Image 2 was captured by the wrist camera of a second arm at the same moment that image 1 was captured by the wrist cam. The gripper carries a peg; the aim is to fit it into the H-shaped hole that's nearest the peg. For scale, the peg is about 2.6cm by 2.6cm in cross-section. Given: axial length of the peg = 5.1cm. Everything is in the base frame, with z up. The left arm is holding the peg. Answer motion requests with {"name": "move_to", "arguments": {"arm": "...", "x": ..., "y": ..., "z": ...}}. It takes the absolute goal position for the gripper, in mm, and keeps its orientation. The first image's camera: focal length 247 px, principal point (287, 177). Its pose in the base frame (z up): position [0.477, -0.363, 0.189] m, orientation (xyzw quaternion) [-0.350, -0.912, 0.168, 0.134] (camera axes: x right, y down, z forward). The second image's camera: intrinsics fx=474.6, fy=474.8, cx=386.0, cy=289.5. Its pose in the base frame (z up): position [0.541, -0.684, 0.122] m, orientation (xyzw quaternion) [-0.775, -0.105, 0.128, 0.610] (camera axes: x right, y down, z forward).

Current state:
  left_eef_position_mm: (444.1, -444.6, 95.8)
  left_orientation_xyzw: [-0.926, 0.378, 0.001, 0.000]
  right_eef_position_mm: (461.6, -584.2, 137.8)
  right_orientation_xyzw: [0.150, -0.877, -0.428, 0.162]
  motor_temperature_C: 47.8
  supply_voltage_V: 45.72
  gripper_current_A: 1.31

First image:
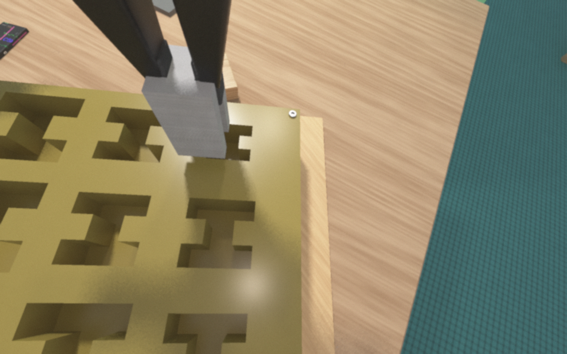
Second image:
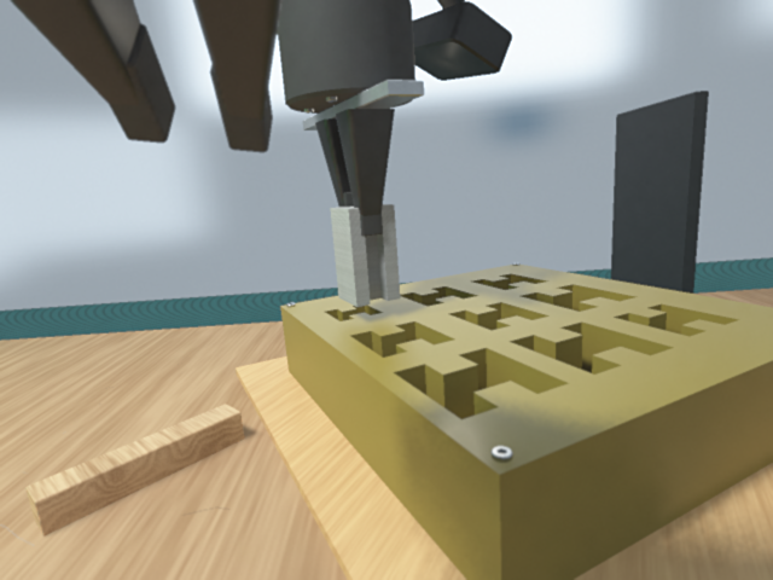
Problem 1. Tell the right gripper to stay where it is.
{"name": "move_to", "arguments": {"arm": "right", "x": 461.6, "y": -584.2, "z": 137.8}}
